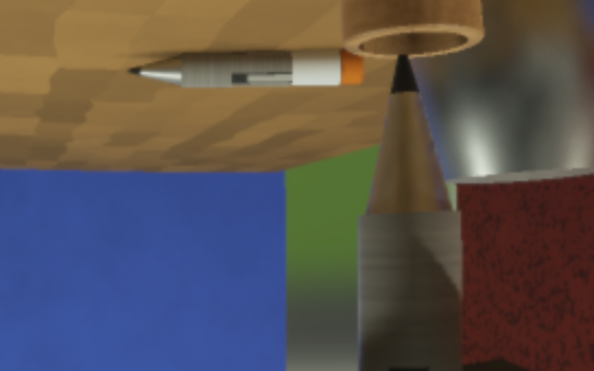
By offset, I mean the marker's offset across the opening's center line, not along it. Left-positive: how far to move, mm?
-1.6 mm
